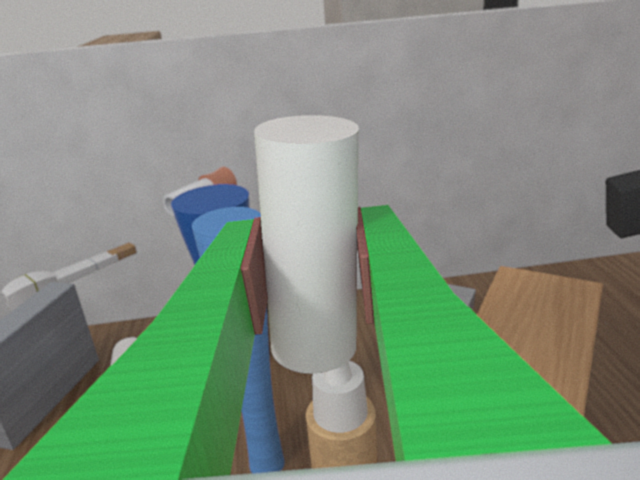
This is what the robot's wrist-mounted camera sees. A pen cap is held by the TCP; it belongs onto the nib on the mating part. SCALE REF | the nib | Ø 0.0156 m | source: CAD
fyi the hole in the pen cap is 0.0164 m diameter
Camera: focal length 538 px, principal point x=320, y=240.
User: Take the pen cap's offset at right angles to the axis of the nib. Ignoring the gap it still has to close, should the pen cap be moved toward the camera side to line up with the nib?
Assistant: No

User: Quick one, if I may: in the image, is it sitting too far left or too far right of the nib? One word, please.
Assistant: left

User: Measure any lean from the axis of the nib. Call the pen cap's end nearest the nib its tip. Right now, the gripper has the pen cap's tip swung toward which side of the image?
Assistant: Left

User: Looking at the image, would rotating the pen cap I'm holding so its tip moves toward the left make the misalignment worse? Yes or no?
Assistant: Yes
